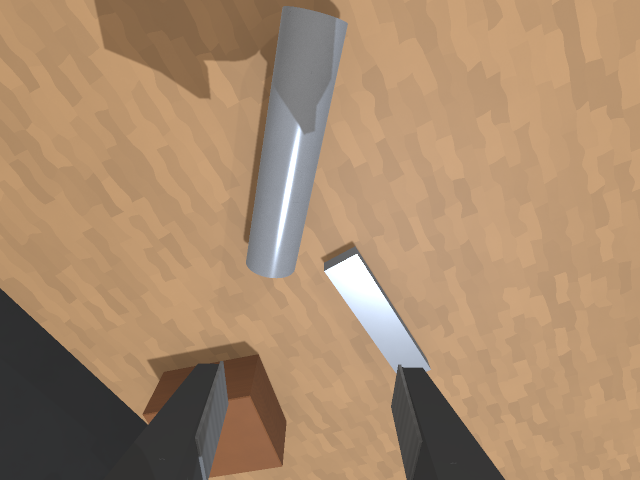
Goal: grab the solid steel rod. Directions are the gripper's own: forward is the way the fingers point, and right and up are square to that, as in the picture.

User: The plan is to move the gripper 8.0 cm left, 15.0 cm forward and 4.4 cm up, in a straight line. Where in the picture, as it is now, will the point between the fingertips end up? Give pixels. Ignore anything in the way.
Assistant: (185, 133)

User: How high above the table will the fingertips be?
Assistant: 1.9 cm

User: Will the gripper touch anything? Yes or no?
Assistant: No

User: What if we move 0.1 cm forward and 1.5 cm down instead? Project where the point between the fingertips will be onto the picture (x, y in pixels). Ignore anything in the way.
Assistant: (309, 416)

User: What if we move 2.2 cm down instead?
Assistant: (309, 434)

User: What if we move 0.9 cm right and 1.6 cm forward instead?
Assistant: (337, 344)

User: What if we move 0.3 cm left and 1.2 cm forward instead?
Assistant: (301, 353)
